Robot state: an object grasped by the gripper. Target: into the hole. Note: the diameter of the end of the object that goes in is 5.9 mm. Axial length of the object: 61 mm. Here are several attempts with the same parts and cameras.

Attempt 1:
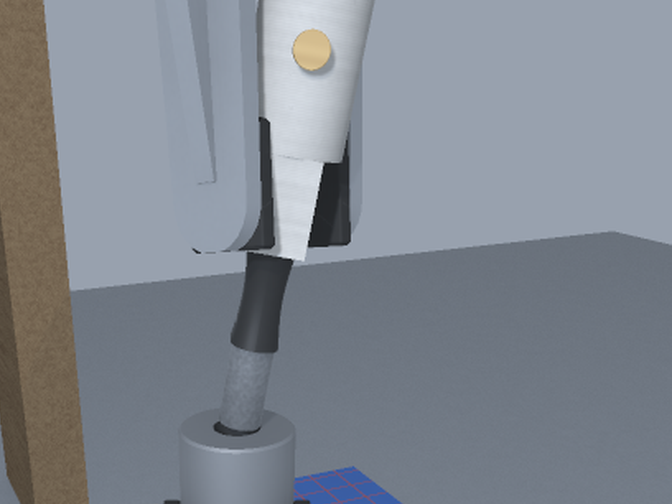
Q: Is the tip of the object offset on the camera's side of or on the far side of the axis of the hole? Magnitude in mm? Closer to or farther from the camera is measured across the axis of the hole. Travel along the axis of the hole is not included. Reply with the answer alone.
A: 0.1 mm to the camera's side

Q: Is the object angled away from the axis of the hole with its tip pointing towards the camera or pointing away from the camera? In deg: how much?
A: 0.7 degrees towards

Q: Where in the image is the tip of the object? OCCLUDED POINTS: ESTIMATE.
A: (239, 423)

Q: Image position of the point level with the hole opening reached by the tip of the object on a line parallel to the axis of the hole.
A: (239, 427)

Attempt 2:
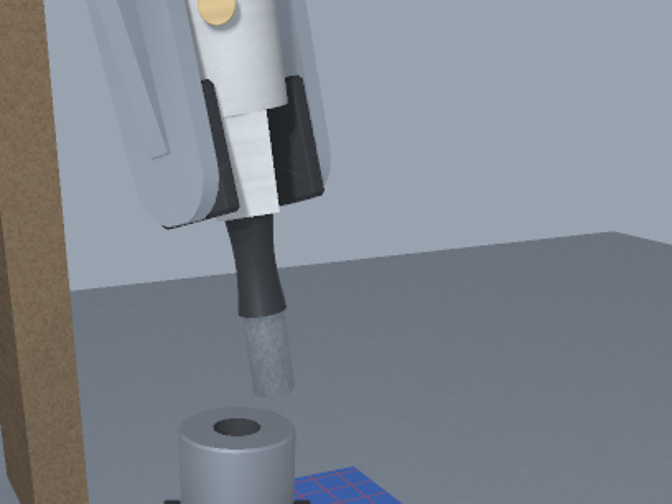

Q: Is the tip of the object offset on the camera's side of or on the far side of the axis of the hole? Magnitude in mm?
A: 1.0 mm to the far side

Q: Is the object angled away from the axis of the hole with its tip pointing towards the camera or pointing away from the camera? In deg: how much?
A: 0.2 degrees towards

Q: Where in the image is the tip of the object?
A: (274, 390)

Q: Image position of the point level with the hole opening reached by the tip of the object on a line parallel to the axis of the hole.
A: (273, 424)

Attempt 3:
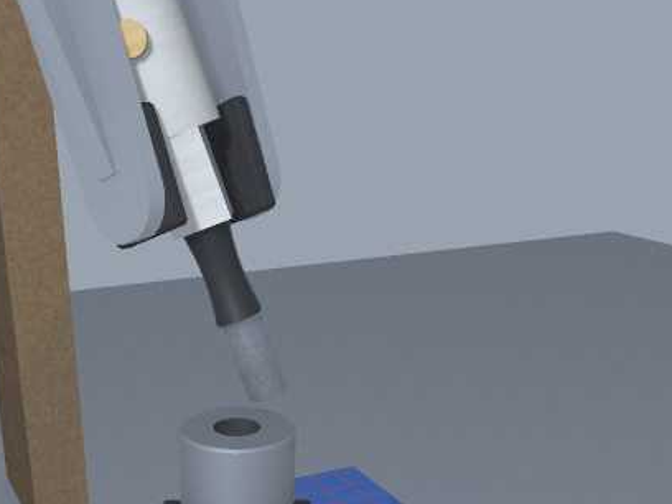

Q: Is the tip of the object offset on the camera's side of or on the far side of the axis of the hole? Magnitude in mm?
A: 3.5 mm to the far side

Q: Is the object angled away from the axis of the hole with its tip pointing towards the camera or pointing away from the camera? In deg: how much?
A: 4.5 degrees towards

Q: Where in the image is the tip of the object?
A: (268, 393)

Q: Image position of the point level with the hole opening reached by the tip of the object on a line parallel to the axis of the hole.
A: (268, 417)

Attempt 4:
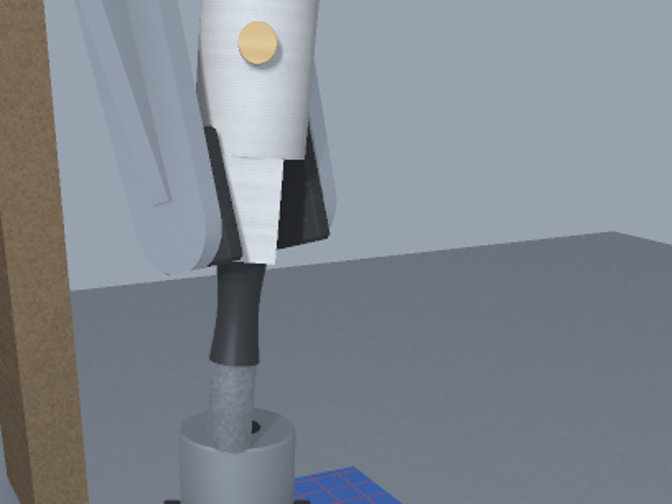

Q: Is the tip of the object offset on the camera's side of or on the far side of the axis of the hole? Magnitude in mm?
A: 7.1 mm to the camera's side

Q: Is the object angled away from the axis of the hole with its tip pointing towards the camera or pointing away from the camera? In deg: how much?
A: 4.2 degrees towards

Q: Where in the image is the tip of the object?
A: (228, 444)

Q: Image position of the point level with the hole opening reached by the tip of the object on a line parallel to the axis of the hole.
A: (228, 447)
